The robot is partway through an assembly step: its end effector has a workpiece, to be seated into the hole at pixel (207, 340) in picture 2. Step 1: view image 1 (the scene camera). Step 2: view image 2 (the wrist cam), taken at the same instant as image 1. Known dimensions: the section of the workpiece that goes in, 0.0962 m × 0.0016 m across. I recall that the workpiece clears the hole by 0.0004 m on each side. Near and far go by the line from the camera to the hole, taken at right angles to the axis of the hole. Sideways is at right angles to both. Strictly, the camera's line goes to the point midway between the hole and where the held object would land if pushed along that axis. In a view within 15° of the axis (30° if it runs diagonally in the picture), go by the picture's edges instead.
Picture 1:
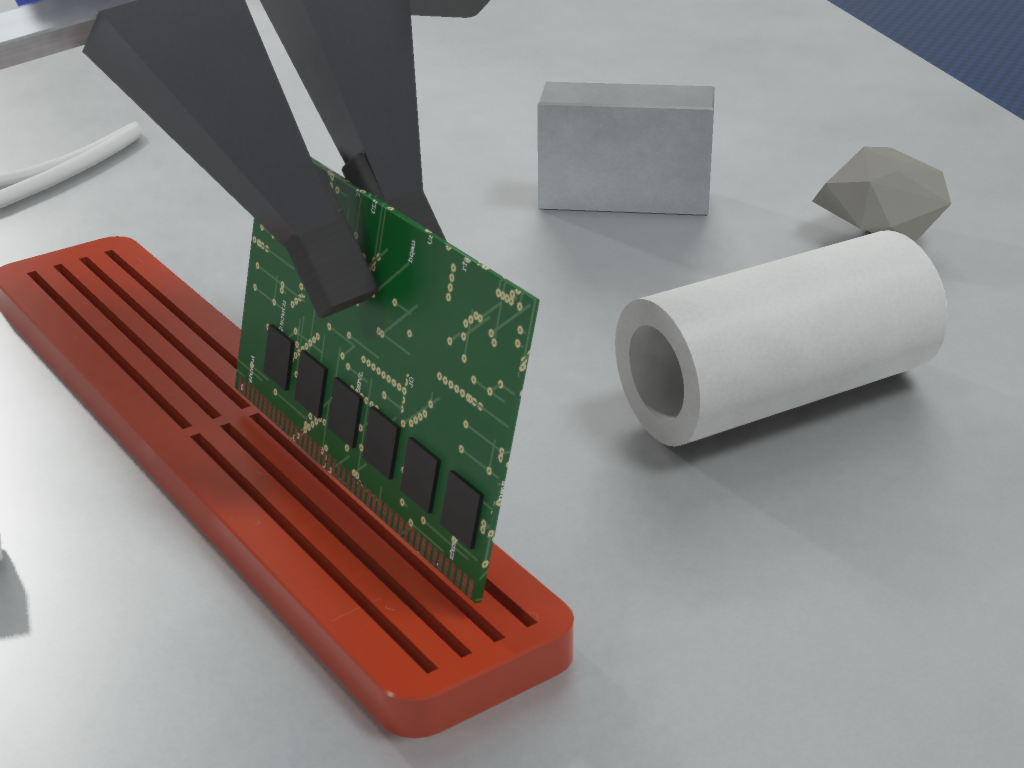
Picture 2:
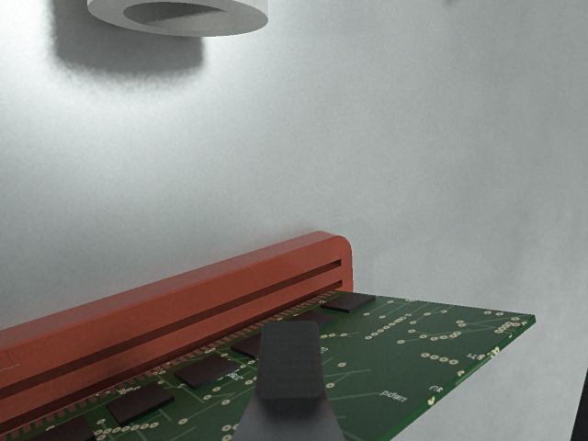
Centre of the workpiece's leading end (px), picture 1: [345, 484]
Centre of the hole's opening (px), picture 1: [363, 514]
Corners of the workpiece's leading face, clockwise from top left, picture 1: [239, 392], [245, 392], [474, 595], [467, 597]
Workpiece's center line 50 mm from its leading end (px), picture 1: [379, 254]
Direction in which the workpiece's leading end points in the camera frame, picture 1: [-0.17, 0.91, 0.38]
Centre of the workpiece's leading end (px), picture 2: [187, 357]
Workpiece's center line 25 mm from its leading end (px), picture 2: [235, 384]
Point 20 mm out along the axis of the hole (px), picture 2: [248, 375]
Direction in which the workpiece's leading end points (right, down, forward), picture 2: [-0.58, 0.05, 0.81]
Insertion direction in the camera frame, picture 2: [-0.61, -0.17, 0.77]
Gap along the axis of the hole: 3.5 mm
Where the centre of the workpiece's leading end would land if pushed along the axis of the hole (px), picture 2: [181, 351]
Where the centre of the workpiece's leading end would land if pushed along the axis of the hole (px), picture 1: [346, 498]
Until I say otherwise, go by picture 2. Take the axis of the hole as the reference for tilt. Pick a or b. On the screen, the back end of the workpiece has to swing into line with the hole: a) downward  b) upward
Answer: a
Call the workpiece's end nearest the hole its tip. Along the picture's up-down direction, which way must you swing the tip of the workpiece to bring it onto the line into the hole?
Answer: Upward
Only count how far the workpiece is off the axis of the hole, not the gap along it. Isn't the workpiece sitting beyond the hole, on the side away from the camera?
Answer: No
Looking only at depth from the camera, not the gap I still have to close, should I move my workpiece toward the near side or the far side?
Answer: Toward the far side.
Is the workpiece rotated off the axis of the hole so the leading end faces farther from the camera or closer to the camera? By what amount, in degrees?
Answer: Farther, 11°
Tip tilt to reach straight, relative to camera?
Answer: 11° toward the camera.
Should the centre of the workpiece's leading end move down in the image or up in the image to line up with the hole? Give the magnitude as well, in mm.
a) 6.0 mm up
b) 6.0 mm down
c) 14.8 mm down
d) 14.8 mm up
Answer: a
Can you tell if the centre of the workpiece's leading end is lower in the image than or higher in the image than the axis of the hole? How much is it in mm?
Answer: Lower, 6.0 mm
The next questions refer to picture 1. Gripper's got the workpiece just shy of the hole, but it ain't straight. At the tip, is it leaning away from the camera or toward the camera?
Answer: Toward
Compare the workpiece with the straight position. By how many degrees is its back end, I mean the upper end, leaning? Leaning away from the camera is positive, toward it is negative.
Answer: +6°
